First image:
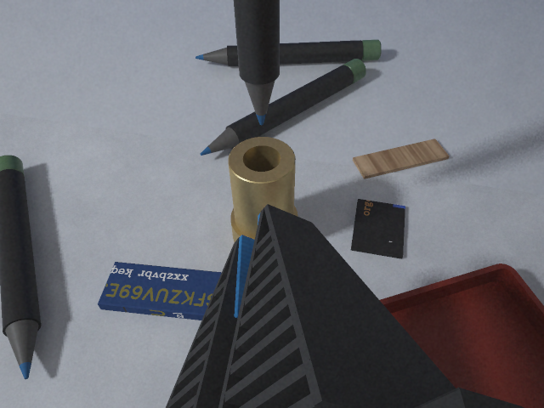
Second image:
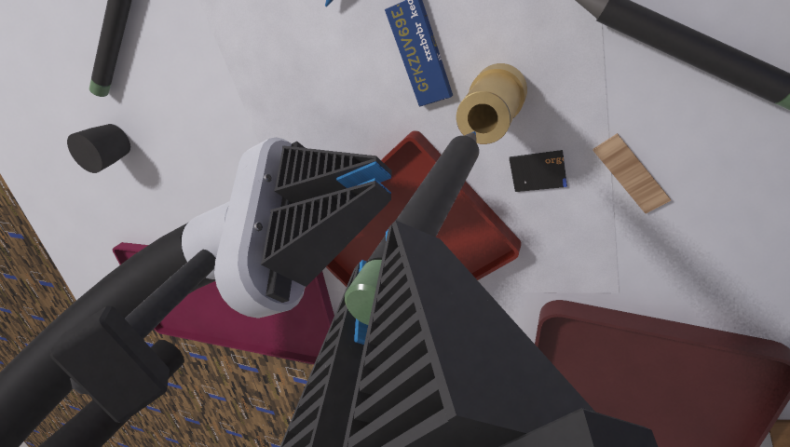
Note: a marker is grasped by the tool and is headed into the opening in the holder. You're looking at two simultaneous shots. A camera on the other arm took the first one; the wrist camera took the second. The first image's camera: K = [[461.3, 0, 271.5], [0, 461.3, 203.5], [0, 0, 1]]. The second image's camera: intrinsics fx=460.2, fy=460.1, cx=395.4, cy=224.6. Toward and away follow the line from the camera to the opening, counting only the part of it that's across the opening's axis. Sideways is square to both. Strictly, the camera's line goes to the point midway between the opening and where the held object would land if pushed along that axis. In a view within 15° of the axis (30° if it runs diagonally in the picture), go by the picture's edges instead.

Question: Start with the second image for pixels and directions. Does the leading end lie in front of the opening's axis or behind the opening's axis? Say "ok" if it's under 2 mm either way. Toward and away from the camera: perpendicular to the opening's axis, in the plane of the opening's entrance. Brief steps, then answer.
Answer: The second image: leading end at [474, 132], opening at [482, 118]
The first image: leading end at [261, 124], opening at [261, 158]
Let g be the gap along the axis, d the offset away from the second image's camera, and s the offset to the right in the second image
s ≈ 0.1 mm
In the second image it looks 7.4 mm out along the axis: 0.37 g + 0.93 d = 7.4
In the first image it looks 12.9 mm out along the axis: 0.73 g - 0.57 d + 0.38 s = 12.9
Solving: g = 18.2 mm, d = 0.7 mm
Answer: ok
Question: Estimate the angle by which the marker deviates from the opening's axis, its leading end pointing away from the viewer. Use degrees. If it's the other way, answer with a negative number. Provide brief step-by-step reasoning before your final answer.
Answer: Leading end at [474, 132]
50 mm back along its center line: [446, 177]
If it were straight, that would be at [446, 177]
The difference has a component of 0.0 px toward the viewer
At about 2.26 px/mm, that's 0.0 / 2.26 = 0.0 mm
Its tail end leans asin(0.0 / 50) = 0° that way
Answer: 0
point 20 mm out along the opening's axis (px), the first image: [260, 119]
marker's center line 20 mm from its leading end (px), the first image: [259, 78]
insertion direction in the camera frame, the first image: [0.02, 0.66, 0.75]
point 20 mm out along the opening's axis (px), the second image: [474, 132]
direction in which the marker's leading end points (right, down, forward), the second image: [0.35, -0.51, 0.79]
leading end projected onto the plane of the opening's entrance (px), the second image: [482, 120]
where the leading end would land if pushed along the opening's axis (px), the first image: [263, 159]
